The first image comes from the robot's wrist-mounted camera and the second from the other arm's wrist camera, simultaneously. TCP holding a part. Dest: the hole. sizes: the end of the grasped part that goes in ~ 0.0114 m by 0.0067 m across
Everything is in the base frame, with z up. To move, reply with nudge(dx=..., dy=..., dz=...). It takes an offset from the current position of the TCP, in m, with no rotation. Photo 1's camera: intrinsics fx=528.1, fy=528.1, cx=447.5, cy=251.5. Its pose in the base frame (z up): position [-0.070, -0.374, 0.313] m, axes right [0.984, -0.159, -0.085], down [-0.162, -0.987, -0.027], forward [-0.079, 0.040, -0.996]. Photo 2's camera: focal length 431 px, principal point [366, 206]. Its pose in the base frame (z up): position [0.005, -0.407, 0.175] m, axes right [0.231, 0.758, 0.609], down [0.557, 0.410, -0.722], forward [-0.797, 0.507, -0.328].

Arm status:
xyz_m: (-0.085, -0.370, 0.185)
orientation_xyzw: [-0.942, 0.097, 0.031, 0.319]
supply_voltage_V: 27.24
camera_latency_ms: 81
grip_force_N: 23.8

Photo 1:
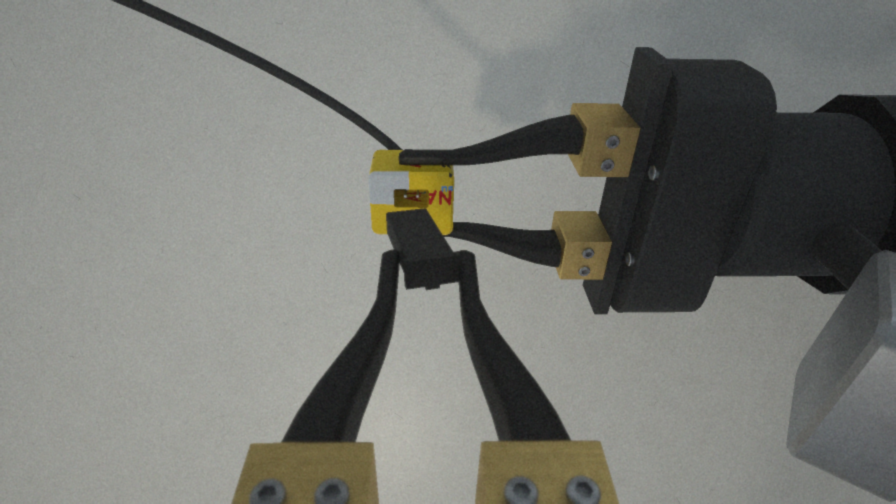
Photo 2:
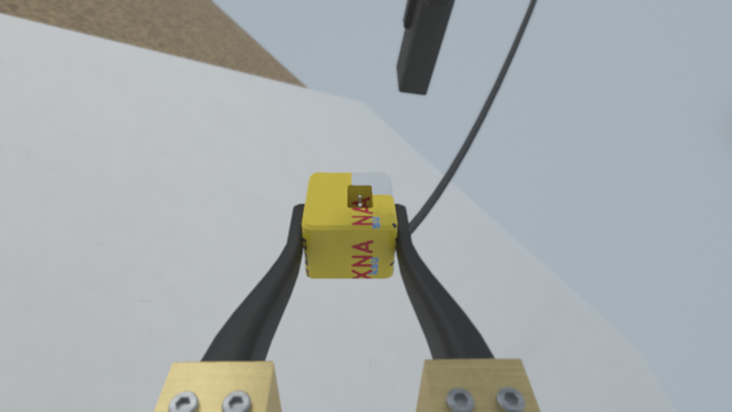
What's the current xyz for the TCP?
(-0.085, -0.370, 0.185)

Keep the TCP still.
nudge(dx=0.000, dy=0.000, dz=0.000)
